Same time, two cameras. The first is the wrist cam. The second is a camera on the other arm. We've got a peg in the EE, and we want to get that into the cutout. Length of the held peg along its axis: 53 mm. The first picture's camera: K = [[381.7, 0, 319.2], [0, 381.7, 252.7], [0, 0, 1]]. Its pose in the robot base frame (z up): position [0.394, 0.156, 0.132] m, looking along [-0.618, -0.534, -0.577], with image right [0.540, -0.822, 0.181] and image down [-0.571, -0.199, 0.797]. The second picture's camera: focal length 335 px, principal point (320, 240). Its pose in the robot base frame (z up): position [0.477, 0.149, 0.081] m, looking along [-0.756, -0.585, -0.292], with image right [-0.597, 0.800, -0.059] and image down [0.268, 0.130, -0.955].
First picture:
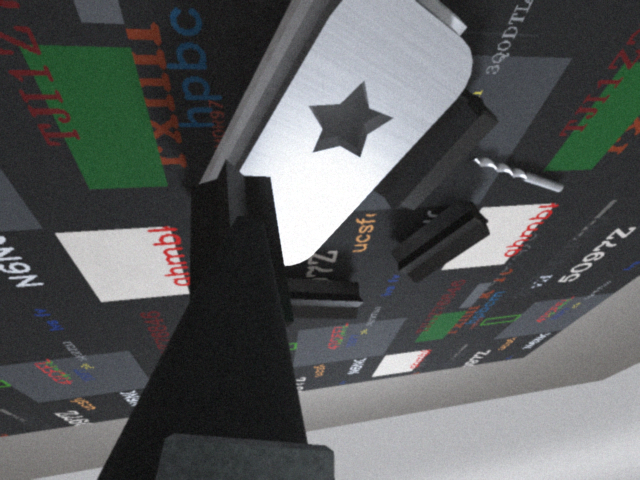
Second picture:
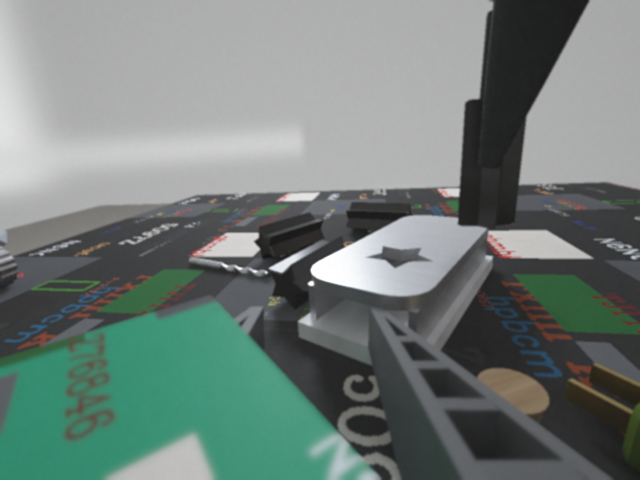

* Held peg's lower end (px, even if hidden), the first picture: (233, 188)
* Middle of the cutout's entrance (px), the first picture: (347, 125)
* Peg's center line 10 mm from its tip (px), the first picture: (235, 211)
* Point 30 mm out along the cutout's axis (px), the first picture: (372, 190)
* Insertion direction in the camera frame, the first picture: [-0.18, -0.80, 0.58]
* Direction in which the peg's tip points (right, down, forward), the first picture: [-0.18, -0.79, 0.58]
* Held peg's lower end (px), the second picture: (482, 223)
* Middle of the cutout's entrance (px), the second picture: (399, 255)
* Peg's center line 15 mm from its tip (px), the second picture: (484, 190)
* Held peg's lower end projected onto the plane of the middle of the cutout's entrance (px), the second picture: (480, 244)
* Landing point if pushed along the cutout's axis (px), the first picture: (232, 167)
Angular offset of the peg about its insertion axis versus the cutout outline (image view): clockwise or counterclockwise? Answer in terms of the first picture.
counterclockwise
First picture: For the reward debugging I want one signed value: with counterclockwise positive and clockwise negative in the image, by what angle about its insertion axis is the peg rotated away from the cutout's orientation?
15°
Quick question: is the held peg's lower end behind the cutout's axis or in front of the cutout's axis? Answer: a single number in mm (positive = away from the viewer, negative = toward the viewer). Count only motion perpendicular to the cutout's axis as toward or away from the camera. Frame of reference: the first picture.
+7.6
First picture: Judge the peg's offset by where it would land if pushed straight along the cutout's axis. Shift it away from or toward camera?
Toward
